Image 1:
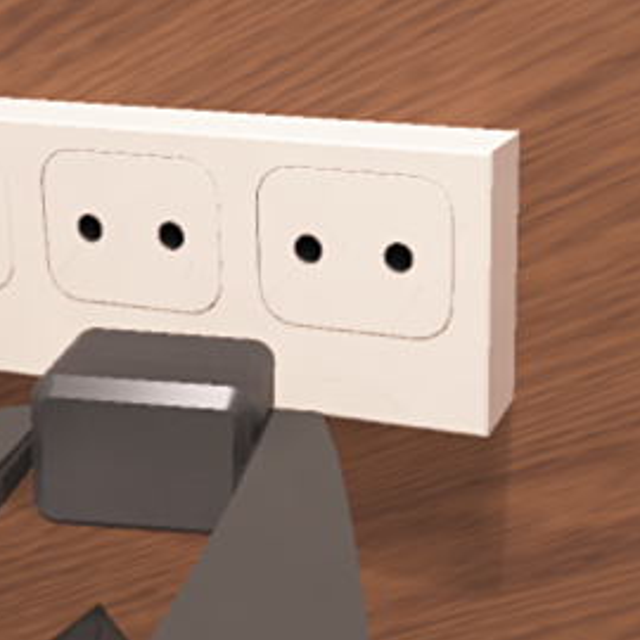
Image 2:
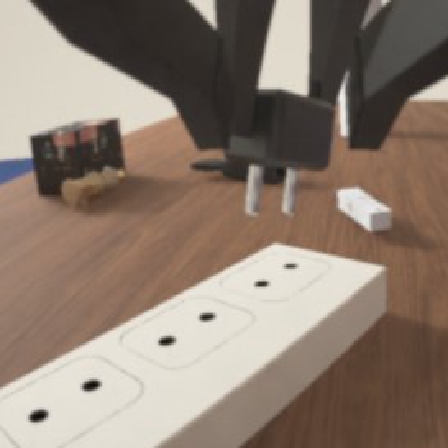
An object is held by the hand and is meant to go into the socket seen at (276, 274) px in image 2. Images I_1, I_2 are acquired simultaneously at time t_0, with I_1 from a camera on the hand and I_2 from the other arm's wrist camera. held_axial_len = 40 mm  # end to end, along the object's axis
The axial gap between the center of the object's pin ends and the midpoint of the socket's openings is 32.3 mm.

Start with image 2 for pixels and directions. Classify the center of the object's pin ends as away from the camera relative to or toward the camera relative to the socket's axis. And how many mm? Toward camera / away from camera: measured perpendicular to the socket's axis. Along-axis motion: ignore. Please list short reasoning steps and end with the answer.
Image 2: tip at (270, 213), socket at (276, 274)
Image 1: tip at (200, 359), socket at (352, 253)
Let g be the gap along the axis, d the offset away from image 2's camera, and s the offset to the right in image 2
s ≈ -0.7 mm
In image 2 it looks 20.8 mm out along the axis: 0.91 g + 0.42 d = 20.8
In image 1 it looks 32.8 mm out along the axis: 0.46 g - 0.89 d - 0.02 s = 32.8
Solving: g = 32.2 mm, d = -20.2 mm
Answer: Toward, 20.2 mm
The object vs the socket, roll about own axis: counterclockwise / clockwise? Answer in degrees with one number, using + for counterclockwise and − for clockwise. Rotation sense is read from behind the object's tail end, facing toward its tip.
-4
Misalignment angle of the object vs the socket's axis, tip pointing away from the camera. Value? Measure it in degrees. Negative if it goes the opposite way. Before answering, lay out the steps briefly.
If it were straight, the object would be seen about 72° from end-on
It's seen about 84° from end-on
Its tail end leans 84 - 72 = 12° away from the camera, so its tip points toward the camera
Answer: -12
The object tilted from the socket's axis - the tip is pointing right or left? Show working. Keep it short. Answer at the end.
Tip at (270, 213)
30 mm back along its center line: (281, 125)
If it were straight, that would be at (264, 126)
The difference has a component of 16.7 px right
At about 3.02 px/mm, that's 16.7 / 3.02 = 5.5 mm
Its tail end leans asin(5.5 / 30) = 11° that way, so its tip points left
Answer: Left
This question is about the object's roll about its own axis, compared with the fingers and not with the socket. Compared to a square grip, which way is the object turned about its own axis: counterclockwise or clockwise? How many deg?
Clockwise, 4°
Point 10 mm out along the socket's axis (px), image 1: (332, 267)
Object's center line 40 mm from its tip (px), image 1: (137, 463)
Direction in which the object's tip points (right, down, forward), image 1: [0.02, -0.27, 0.96]
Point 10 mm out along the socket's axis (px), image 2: (275, 251)
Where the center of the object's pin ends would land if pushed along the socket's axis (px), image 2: (276, 298)
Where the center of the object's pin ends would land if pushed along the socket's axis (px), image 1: (279, 304)
